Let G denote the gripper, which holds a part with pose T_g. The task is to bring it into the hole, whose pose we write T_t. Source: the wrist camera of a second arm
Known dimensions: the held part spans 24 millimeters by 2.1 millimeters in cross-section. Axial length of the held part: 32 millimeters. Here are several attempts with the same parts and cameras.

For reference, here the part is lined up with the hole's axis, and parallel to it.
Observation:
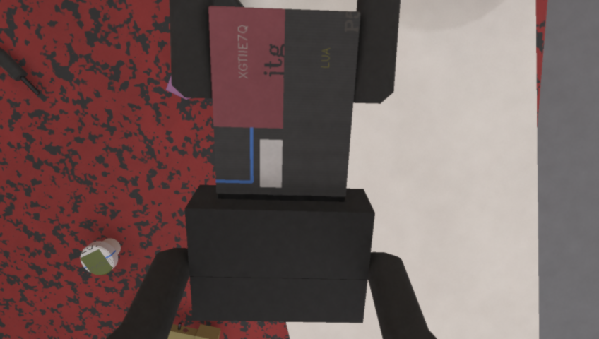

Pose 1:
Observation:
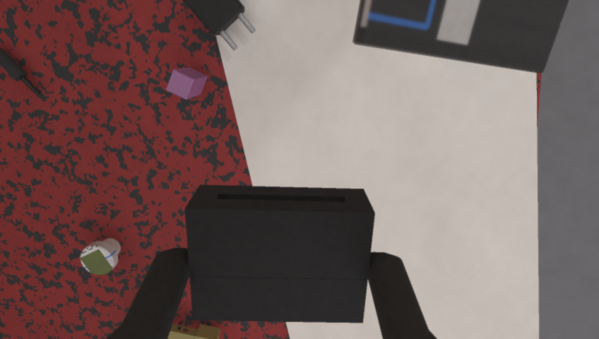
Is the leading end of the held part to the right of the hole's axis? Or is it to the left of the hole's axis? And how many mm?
right, 22.1 mm

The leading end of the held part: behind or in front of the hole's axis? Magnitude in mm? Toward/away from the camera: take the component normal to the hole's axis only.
in front, 21.0 mm

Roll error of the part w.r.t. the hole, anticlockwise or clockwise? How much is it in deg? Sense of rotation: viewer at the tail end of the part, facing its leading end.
anticlockwise, 18.8°

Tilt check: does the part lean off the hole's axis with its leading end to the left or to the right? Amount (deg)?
left, 6.5°
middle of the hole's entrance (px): [281, 197]

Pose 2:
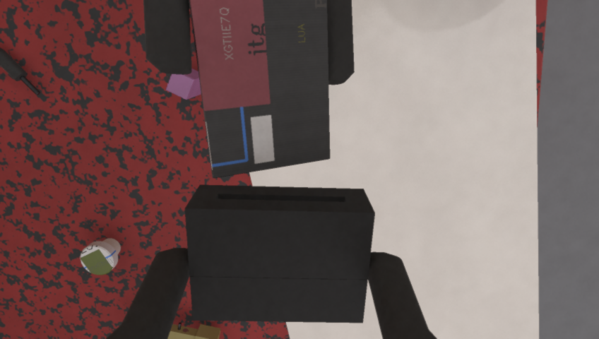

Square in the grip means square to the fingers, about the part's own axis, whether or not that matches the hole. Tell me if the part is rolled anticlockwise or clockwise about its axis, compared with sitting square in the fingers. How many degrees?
clockwise, 4.8°

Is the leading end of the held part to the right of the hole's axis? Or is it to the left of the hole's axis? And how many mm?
left, 1.6 mm

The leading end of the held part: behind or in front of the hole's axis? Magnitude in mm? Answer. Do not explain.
behind, 5.7 mm

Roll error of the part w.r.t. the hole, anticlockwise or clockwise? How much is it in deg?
anticlockwise, 20.0°

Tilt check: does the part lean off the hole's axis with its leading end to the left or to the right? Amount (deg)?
right, 4.6°
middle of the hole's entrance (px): [281, 197]

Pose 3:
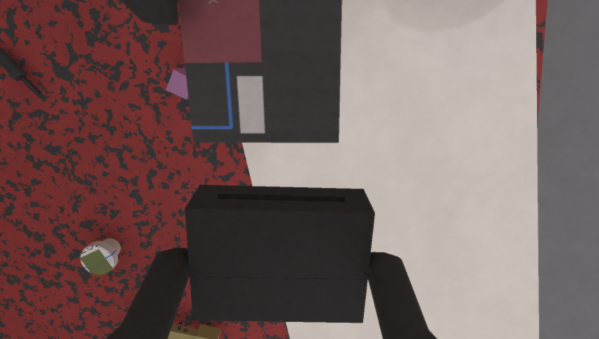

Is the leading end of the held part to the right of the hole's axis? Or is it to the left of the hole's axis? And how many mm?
left, 2.8 mm

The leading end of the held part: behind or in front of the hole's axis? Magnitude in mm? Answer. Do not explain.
in front, 4.8 mm

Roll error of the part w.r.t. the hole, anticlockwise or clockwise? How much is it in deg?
clockwise, 4.6°

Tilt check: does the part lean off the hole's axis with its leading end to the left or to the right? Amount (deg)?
right, 2.7°
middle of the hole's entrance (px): [281, 197]

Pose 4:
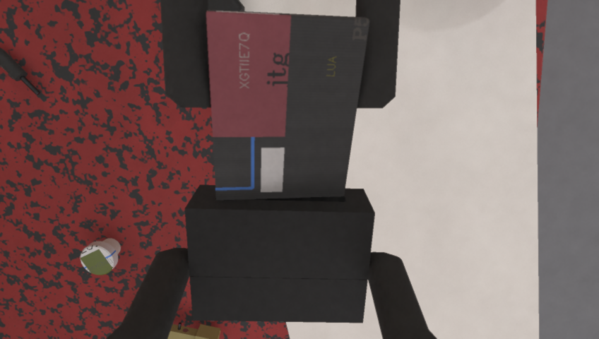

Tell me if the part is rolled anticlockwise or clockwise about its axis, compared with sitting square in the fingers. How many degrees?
0.0°

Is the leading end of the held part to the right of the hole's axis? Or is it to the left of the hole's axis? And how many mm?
0.0 mm

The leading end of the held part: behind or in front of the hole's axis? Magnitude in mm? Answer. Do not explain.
behind, 0.1 mm

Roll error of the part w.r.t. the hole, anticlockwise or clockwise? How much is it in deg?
anticlockwise, 8.4°

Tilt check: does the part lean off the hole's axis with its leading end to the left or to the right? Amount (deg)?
left, 1.4°
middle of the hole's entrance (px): [281, 197]

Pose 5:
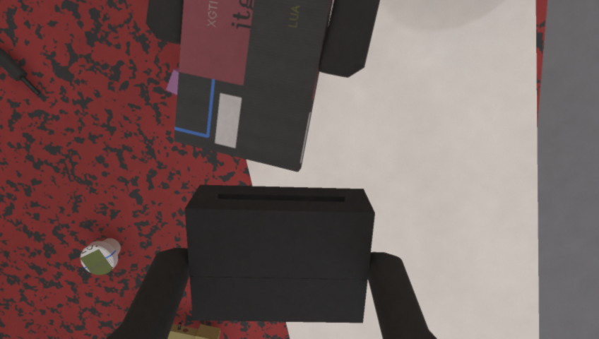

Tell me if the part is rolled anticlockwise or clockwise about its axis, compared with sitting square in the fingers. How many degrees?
clockwise, 0.9°

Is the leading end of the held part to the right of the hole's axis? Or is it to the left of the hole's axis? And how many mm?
left, 8.3 mm

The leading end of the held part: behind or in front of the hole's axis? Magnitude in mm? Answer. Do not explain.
behind, 0.8 mm

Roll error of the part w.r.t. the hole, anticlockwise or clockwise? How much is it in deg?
clockwise, 14.5°

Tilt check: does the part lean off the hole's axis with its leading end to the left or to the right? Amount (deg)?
left, 8.1°
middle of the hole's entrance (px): [281, 197]

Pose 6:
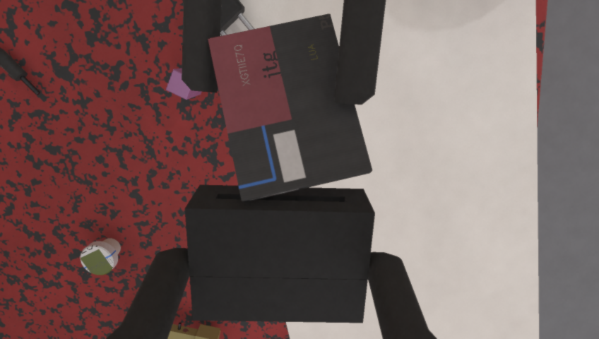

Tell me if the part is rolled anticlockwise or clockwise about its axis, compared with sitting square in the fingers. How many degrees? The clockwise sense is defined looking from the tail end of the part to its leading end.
anticlockwise, 16.9°

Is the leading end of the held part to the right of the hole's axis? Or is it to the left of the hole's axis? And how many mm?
right, 4.8 mm

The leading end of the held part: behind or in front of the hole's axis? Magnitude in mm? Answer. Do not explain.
in front, 2.3 mm

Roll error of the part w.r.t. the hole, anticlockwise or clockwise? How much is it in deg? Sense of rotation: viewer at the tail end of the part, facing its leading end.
anticlockwise, 2.6°

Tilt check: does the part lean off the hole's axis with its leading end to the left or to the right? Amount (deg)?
right, 14.8°
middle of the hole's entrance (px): [281, 197]
